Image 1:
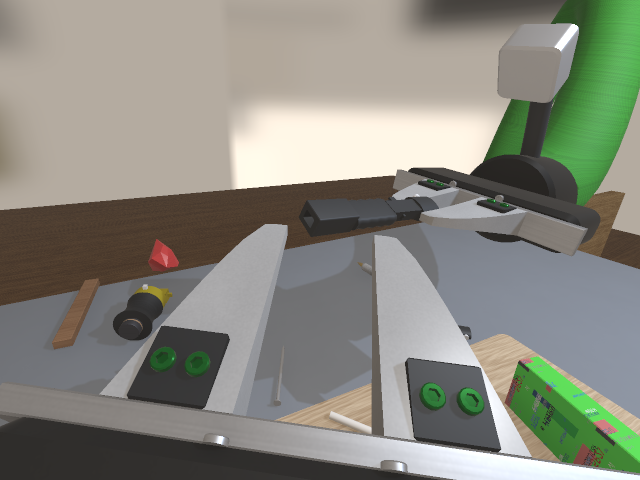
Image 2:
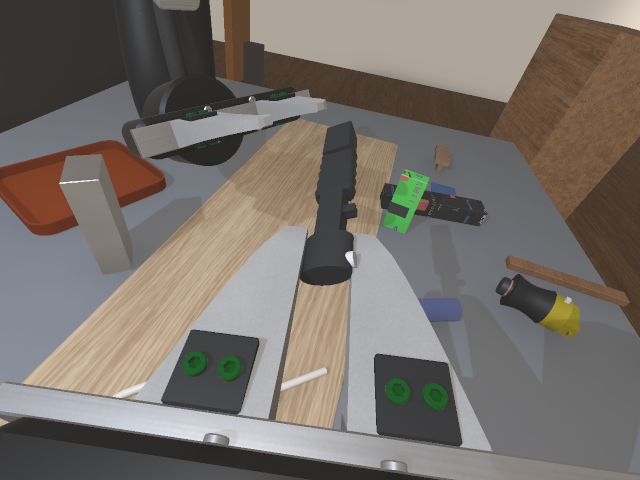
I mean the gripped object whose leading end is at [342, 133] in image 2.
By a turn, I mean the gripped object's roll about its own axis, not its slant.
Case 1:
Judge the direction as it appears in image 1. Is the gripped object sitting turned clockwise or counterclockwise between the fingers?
Clockwise
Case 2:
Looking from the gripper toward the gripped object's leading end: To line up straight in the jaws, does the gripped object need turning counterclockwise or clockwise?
Clockwise
